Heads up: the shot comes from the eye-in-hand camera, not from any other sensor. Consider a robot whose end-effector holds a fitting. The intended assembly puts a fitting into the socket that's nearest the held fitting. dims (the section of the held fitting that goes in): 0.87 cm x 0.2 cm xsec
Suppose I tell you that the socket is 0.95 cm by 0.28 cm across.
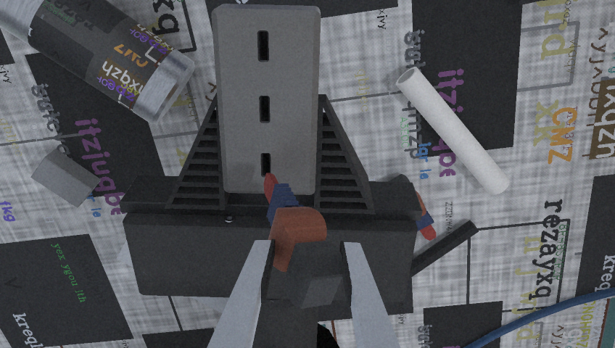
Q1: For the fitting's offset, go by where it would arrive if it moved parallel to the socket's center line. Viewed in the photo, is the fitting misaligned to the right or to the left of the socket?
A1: Right

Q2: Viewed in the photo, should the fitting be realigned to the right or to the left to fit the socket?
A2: Left

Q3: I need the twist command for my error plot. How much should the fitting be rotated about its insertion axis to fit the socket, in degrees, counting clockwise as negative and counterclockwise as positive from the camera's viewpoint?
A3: 12.0°

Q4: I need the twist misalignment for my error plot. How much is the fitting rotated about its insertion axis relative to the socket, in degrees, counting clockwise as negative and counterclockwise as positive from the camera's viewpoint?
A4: -12.0°

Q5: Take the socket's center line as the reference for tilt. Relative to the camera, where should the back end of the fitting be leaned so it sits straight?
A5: Toward the camera

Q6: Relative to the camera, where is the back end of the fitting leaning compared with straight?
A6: Away from the camera

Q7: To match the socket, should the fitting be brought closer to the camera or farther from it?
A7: Closer

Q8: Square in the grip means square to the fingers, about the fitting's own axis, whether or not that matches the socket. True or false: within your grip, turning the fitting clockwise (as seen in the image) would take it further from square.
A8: True

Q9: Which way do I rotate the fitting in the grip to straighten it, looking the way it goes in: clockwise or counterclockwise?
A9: counterclockwise

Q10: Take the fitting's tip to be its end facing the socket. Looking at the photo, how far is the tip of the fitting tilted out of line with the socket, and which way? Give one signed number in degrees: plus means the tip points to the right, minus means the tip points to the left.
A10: -24.1°

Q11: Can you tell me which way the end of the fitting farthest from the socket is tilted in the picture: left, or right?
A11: Right
